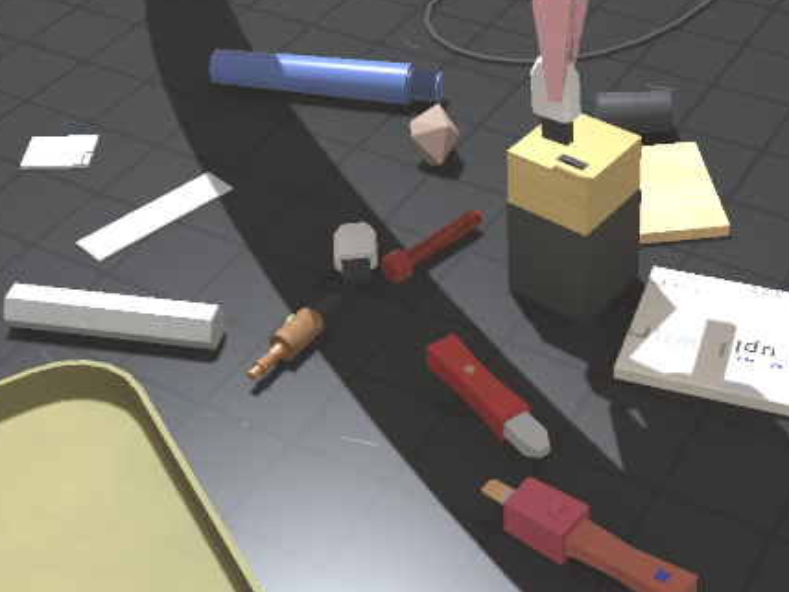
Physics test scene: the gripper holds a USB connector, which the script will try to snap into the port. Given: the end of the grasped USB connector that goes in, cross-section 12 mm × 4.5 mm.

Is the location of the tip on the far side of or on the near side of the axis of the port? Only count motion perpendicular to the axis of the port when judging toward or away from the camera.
Near side
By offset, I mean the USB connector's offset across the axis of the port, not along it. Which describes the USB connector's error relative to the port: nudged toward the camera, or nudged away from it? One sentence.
It's nudged toward the camera.
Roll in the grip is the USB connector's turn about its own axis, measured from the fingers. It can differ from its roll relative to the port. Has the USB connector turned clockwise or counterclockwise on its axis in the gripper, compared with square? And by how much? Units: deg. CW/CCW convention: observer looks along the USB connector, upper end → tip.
21 degrees clockwise
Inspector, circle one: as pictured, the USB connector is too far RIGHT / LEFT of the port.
Left
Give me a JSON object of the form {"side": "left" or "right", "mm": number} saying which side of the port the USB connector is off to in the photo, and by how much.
{"side": "left", "mm": 5.7}
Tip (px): (557,139)
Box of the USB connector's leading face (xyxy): [541, 132, 574, 146]
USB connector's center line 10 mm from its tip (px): (556,117)
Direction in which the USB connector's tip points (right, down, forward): [0.07, 0.85, 0.53]
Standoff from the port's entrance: 11.9 mm
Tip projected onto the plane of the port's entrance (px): (557,165)
